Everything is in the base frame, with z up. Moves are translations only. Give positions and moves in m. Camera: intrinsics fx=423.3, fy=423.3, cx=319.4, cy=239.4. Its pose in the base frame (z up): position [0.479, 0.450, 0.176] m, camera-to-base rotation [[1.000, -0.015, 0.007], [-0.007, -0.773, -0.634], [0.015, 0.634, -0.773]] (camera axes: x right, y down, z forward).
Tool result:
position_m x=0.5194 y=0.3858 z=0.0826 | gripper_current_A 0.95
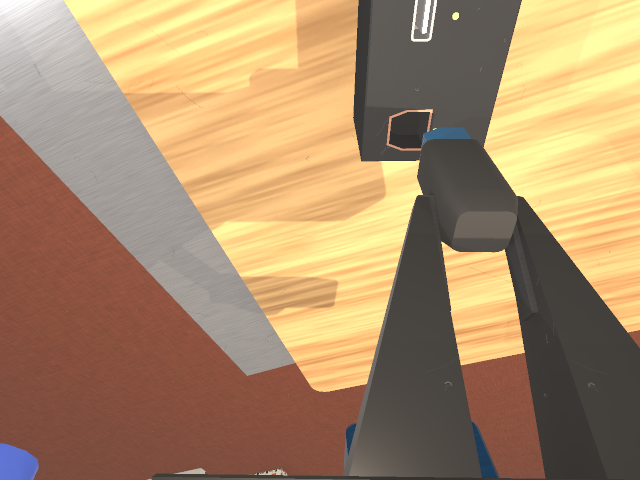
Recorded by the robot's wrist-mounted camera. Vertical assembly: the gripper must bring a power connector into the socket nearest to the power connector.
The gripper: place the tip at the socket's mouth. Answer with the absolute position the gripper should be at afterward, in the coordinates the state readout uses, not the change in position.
x=0.5110 y=0.3861 z=0.0712
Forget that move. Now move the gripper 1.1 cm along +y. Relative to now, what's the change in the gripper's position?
x=0.0000 y=0.0110 z=0.0000
